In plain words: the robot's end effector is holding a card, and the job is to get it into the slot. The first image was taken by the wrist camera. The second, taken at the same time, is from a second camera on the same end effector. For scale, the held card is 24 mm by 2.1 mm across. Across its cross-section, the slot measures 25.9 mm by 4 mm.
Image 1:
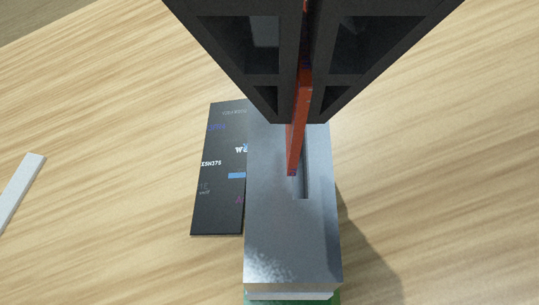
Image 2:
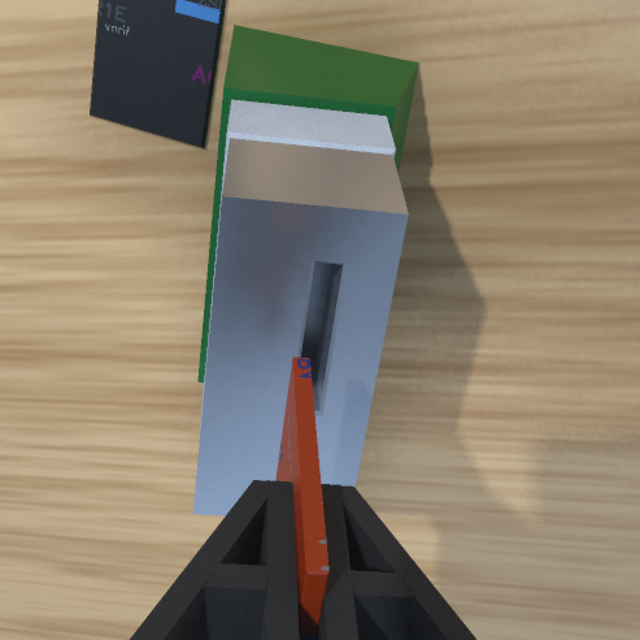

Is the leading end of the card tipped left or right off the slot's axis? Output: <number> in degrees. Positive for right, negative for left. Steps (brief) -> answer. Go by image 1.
Leading end at [289, 133]
30 mm back along its center line: [301, 42]
If it were straight, that would be at [297, 46]
The difference has a component of 3.1 px right
At about 5.62 px/mm, that's 3.1 / 5.62 = 0.6 mm
Its rear end leans asin(0.6 / 30) = 1° that way, so its leading end points left
So: -1
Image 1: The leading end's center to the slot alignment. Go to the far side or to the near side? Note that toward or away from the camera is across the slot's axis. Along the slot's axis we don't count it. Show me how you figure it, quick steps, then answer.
Image 1: leading end at [289, 133], slot at [299, 156]
Image 2: leading end at [290, 434], slot at [317, 342]
Let g be the gap along the axis, d the offset away from image 1's camera, and s the offset to the right in image 1
s ≈ -3.5 mm
In image 1 it looks 5.4 mm out along the axis: 0.46 g + 0.89 d + 0.03 s = 5.4
In image 2 it looks 11.3 mm out along the axis: 0.6 g - 0.76 d + 0.25 s = 11.3
Solving: g = 17.0 mm, d = -2.6 mm
So: far side
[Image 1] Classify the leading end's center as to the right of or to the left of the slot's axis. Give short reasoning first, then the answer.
Leading end at [289, 133], slot at [299, 156]
Gap along the axis ≈ 16.9 mm
Pushed straight in, it lands at [286, 163]
Its miss has a component of 11.9 px left
Scale that way ≈ 3.43 px/mm
Offset = 11.9 / 3.43 = 3.5 mm
So: left
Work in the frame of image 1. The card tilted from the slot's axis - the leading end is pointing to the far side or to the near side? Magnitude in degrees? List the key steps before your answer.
If it were straight, the card would be seen about 31° from end-on
It's seen about 33° from end-on
Its rear end leans 33 - 31 = 2° to the far side, so its leading end points to the near side
So: 2° to the near side
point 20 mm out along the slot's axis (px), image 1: [305, 119]
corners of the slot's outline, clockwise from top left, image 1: [291, 119], [304, 119], [308, 198], [294, 198]
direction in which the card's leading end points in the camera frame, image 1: [-0.02, 0.50, 0.87]
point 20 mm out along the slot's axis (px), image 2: [322, 441]
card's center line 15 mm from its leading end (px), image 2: [294, 525]
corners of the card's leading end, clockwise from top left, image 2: [292, 356], [309, 357], [287, 506], [271, 505]
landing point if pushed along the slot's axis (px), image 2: [289, 352]
